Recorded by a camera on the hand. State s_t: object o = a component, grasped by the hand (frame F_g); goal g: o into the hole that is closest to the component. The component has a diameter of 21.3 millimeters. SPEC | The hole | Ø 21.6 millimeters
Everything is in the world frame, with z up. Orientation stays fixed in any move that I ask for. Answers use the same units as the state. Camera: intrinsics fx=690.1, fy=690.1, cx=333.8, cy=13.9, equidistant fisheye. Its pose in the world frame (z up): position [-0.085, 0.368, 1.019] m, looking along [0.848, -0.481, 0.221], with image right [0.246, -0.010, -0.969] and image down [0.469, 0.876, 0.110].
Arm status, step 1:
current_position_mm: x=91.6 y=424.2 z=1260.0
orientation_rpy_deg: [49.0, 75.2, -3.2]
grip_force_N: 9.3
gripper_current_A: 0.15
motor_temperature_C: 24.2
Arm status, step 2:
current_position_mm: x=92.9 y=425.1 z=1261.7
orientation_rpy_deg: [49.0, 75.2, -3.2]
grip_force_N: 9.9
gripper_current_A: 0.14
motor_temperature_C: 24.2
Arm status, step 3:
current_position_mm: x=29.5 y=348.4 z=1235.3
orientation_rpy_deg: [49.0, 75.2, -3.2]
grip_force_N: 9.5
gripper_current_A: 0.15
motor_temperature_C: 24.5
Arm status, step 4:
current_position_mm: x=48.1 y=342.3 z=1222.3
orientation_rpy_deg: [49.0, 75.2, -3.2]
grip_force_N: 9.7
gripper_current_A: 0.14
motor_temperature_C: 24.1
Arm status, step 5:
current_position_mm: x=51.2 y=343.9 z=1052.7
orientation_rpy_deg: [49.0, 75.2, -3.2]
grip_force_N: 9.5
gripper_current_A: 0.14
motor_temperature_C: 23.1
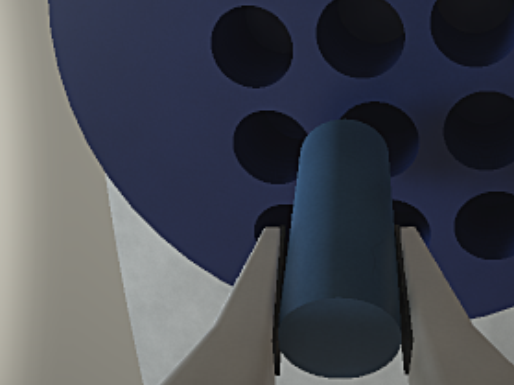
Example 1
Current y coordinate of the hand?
343.9 mm
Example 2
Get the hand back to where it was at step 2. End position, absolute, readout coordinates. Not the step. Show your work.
Now at x=51.2 y=343.9 z=1052.7
Move by x=41.7 y=81.2 z=209.0
x: 51.2 + 41.7 = 92.9
y: 343.9 + 81.2 = 425.1
z: 1052.7 + 209.0 = 1261.7
=> x=92.9 y=425.1 z=1261.7
